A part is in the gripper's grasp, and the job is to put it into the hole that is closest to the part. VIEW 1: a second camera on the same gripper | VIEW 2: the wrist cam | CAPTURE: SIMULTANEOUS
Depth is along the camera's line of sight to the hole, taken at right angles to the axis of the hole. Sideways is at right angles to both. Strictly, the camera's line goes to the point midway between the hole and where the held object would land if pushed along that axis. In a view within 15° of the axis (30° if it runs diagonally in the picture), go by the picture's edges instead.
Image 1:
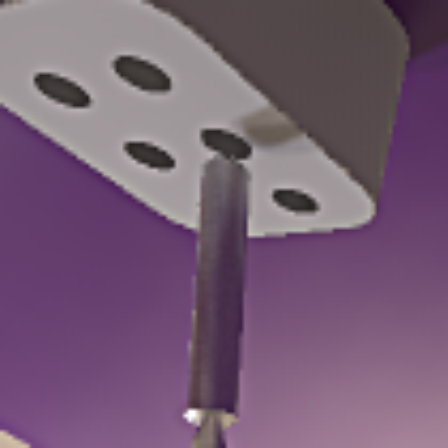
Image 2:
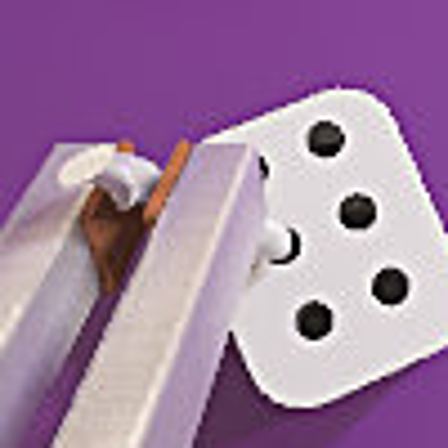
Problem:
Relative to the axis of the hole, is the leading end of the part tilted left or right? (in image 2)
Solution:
Right
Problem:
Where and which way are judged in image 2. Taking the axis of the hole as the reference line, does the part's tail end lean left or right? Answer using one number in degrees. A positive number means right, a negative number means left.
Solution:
-9.1
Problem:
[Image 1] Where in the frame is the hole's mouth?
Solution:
(226, 144)
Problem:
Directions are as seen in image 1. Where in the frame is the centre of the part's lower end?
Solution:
(226, 167)
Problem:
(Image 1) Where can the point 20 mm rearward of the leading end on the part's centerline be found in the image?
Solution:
(219, 291)
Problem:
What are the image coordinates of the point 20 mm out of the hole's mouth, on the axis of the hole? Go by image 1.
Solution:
(198, 265)
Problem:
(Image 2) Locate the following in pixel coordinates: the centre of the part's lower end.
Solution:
(275, 243)
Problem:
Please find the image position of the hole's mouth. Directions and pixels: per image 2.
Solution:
(281, 245)
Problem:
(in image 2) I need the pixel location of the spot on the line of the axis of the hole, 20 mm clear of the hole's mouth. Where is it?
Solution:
(273, 233)
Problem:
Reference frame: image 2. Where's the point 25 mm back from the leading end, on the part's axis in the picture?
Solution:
(240, 229)
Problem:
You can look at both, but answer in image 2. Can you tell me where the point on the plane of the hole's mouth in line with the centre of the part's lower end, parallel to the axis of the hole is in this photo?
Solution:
(276, 245)
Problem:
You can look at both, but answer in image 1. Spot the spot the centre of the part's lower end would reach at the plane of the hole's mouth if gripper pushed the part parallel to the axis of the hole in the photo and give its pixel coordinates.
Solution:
(232, 145)
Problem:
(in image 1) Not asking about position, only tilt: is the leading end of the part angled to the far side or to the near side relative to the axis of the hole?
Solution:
Far side
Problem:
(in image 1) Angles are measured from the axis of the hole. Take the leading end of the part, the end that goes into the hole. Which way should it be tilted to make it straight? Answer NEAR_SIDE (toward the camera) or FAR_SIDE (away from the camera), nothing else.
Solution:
NEAR_SIDE
